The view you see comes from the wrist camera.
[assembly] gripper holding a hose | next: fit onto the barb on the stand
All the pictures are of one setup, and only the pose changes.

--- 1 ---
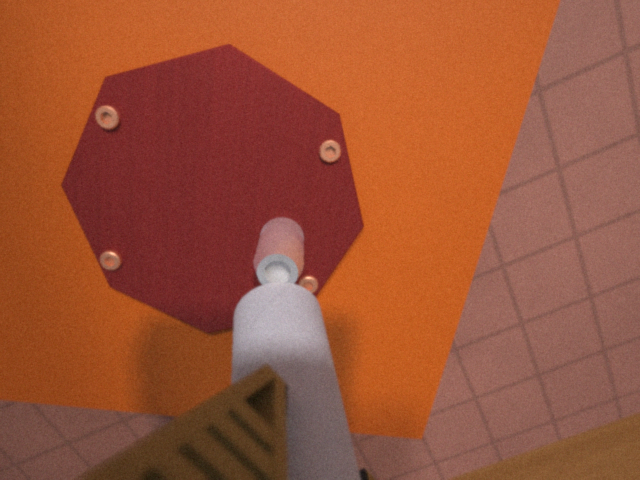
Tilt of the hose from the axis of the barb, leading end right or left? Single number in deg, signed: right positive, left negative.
-8
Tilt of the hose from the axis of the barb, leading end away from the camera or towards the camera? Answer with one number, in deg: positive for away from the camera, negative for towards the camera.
-8
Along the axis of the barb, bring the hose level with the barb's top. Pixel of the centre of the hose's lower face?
(283, 269)

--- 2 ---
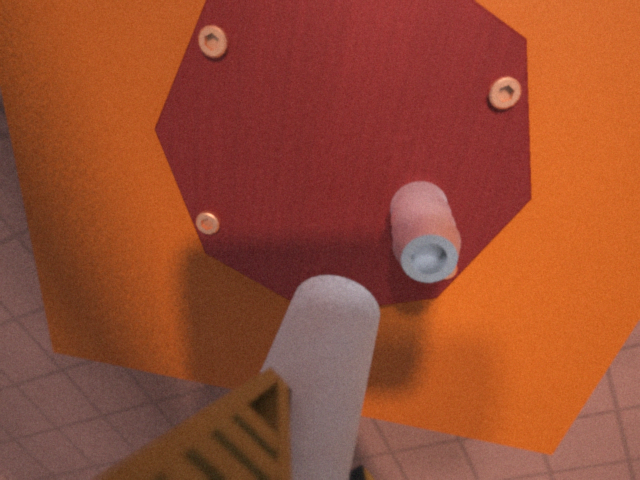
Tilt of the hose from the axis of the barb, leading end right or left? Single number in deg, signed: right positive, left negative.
8
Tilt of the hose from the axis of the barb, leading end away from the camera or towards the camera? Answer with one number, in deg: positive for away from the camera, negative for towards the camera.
-8
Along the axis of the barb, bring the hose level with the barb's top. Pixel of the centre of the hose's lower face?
(337, 302)

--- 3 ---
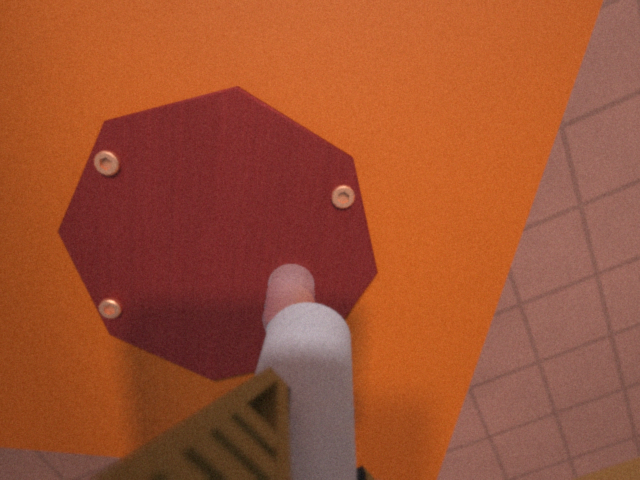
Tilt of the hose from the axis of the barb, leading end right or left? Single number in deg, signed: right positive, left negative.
4
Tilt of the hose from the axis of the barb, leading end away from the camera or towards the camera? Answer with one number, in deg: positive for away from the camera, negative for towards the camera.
1
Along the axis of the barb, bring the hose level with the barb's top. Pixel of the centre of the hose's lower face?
(308, 312)

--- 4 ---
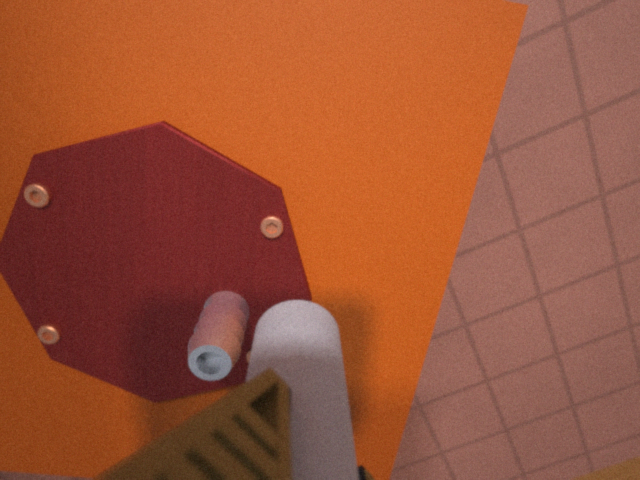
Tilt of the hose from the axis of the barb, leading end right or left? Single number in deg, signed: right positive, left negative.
0
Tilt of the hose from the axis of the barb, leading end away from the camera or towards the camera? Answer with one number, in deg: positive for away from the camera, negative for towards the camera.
0
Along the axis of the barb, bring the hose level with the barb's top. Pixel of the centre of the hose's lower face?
(297, 310)

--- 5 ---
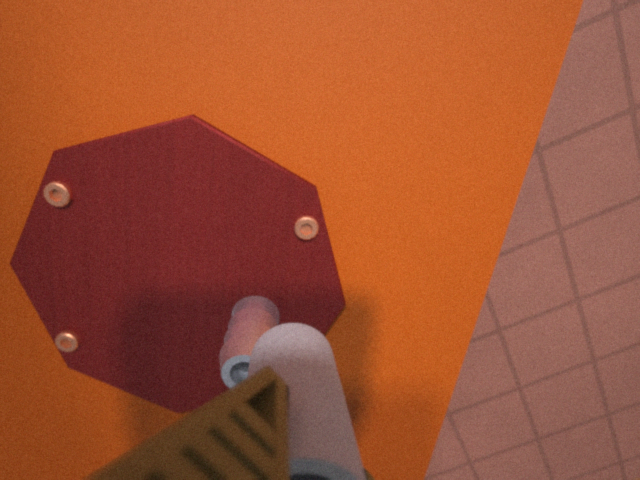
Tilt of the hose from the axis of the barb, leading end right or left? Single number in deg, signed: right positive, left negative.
-2
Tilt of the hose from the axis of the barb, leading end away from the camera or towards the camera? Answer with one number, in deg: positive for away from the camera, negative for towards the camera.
11
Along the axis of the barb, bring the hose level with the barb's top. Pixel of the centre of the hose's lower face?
(292, 350)
